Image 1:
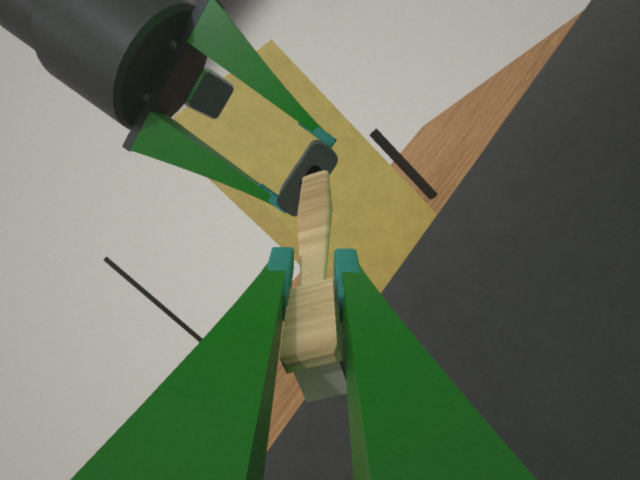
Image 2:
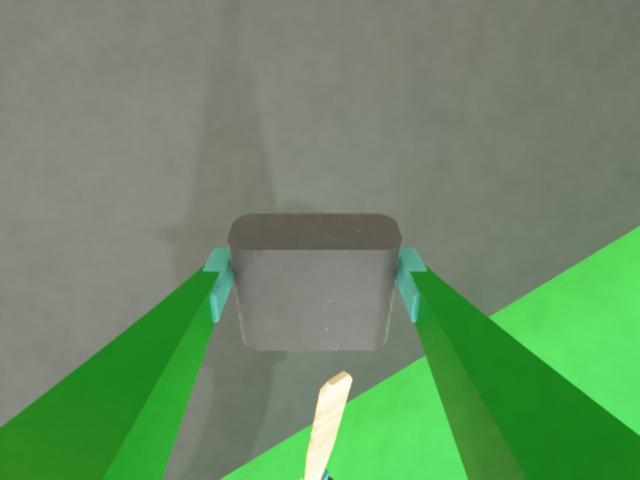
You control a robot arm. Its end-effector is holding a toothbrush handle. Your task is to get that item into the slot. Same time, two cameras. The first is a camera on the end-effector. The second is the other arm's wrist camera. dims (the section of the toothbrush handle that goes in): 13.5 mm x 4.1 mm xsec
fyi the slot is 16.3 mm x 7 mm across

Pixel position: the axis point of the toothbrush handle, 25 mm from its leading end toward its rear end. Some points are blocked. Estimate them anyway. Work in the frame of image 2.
x=328, y=416
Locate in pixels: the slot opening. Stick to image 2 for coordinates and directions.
x=322, y=326
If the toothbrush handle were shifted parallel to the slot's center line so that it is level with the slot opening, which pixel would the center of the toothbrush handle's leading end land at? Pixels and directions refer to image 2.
x=340, y=328
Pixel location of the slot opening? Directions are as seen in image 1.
x=310, y=178
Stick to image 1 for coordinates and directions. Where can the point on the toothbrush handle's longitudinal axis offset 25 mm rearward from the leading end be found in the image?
x=315, y=189
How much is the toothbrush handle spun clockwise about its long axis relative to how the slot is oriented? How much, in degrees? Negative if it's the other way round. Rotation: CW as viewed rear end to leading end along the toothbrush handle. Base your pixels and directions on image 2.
38
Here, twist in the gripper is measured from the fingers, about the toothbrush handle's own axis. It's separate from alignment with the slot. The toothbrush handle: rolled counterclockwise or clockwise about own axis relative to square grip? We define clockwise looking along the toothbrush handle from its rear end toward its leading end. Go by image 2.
counterclockwise
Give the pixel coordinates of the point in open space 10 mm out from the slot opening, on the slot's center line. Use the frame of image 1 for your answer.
x=310, y=181
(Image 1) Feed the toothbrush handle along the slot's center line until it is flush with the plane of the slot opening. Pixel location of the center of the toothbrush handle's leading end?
x=314, y=168
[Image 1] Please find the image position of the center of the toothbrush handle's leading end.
x=315, y=175
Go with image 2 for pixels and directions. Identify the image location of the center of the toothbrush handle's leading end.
x=337, y=378
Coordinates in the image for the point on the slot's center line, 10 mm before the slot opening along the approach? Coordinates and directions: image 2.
x=321, y=347
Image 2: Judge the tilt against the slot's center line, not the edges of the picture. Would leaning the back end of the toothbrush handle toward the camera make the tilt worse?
No
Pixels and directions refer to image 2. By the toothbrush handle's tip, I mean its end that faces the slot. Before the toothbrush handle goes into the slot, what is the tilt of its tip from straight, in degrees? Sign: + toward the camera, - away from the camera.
+2°
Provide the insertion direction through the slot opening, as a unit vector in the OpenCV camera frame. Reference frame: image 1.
[-0.02, -0.32, 0.95]
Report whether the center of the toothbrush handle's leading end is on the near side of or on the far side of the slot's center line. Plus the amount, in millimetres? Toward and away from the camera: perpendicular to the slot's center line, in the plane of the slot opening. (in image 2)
1 mm to the near side
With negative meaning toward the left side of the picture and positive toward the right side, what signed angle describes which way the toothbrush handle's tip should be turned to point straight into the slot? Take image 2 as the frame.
-6°
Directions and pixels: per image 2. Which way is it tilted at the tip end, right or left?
right
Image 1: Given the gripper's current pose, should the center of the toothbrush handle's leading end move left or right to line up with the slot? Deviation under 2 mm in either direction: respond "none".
left
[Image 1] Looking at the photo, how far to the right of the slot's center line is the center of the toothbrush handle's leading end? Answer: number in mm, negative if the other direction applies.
2
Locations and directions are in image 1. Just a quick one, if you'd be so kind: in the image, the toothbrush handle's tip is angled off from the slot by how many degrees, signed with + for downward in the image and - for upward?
-6°
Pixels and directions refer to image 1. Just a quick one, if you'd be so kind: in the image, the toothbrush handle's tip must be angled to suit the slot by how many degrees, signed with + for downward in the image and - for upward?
+6°
